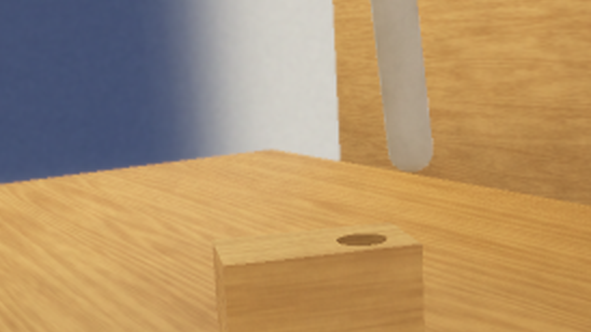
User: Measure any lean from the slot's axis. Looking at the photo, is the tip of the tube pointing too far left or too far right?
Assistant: It's pointing too far right.
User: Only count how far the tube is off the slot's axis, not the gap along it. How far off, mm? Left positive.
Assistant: -18 mm
